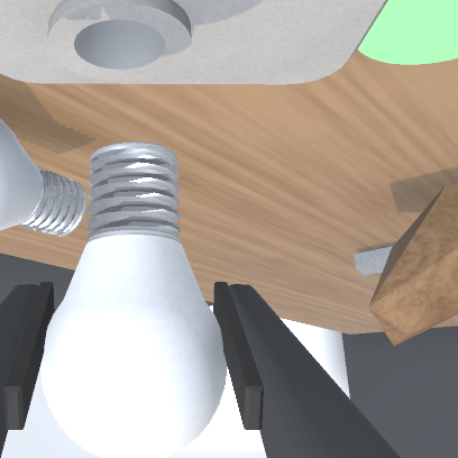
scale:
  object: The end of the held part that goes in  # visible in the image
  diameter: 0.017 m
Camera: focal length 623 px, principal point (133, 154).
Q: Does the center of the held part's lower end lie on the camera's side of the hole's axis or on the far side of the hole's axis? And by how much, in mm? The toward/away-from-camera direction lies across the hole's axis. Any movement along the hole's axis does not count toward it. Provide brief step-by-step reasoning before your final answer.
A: Leading end at (133, 157), hole at (119, 46)
Gap along the axis ≈ 21.8 mm
Pushed straight in, it lands at (133, 57)
Its miss has a component of 10.7 px away from the camera
Scale that way ≈ 2.72 px/mm
Offset = 10.7 / 2.72 = 3.9 mm
So: 3.9 mm to the far side
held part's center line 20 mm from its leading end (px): (133, 263)
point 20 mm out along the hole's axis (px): (118, 140)
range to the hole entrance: 12.3 cm
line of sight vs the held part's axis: 68°
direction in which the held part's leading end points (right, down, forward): [0.00, -0.93, 0.38]
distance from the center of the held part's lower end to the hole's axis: 4.8 mm
